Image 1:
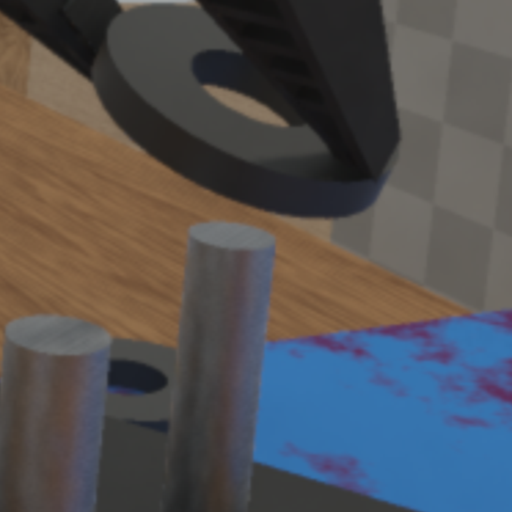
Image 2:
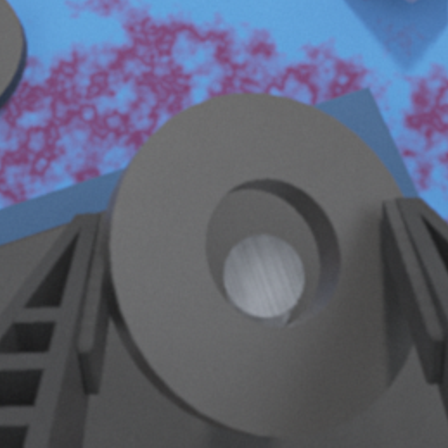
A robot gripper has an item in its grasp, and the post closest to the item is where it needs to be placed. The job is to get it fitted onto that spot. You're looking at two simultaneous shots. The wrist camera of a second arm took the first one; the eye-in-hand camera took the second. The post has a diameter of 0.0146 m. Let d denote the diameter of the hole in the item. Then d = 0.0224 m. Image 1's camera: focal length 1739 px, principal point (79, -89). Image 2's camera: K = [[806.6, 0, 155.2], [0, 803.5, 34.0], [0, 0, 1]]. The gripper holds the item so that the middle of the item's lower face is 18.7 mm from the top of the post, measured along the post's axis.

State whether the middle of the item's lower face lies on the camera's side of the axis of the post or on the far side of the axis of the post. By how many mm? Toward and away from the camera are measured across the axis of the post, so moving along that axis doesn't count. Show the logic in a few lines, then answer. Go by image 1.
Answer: Lower end at (237, 123), post at (232, 235)
Gap along the axis ≈ 18.7 mm
Pushed straight on, it lands at (225, 232)
Its miss has a component of 2.0 px away from the camera
Scale that way ≈ 1.76 px/mm
Offset = 2.0 / 1.76 = 1.1 mm
So: far side, 1.1 mm
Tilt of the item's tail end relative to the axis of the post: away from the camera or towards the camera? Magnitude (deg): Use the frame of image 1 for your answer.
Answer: towards, 14°
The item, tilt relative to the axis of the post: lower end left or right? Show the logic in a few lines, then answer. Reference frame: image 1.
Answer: Lower end at (237, 123)
10 mm back along its center line: (260, 73)
If it were straight, that would be at (243, 64)
The difference has a component of 17.7 px right
At about 6.11 px/mm, that's 17.7 / 6.11 = 2.9 mm
Its tail end leans asin(2.9 / 10) = 17° that way, so its lower end points left
So: left
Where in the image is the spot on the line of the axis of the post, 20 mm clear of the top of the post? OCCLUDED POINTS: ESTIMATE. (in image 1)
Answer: (244, 118)
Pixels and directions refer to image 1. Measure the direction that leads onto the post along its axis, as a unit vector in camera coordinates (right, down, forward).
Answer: [-0.09, 0.99, 0.12]
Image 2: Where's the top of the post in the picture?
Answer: (263, 275)
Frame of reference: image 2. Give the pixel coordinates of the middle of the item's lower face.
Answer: (256, 257)
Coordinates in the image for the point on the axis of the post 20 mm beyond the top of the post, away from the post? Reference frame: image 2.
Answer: (266, 257)
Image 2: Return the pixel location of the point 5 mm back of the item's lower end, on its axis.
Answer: (268, 252)
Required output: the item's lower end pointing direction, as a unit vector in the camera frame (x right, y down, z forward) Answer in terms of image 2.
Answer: [-0.27, 0.41, 0.87]
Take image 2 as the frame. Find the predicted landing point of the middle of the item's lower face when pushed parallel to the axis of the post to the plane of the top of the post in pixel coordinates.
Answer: (255, 274)
